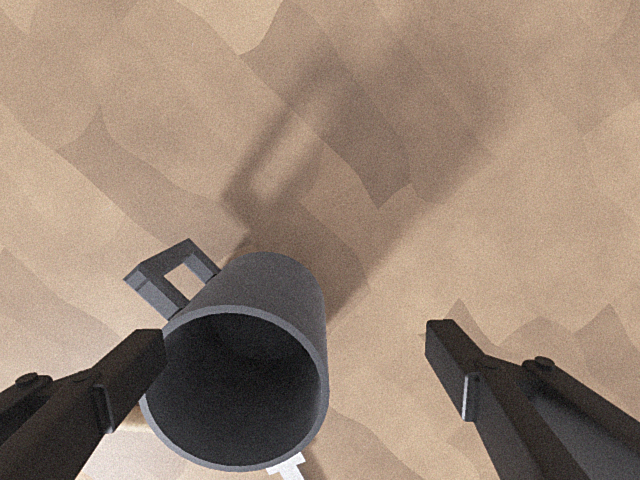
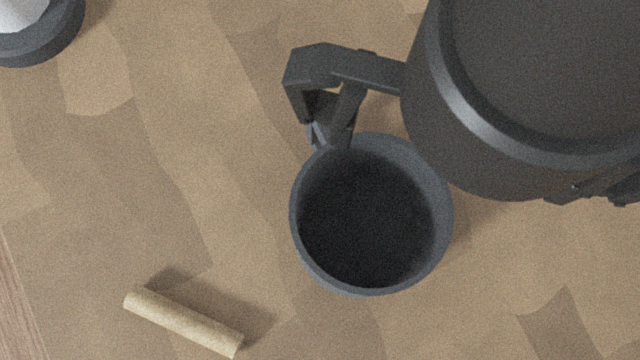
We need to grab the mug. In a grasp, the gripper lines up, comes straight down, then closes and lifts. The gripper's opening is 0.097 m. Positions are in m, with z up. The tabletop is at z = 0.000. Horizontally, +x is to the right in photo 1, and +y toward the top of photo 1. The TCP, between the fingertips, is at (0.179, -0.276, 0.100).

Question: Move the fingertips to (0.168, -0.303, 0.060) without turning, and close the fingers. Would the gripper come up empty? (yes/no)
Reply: yes
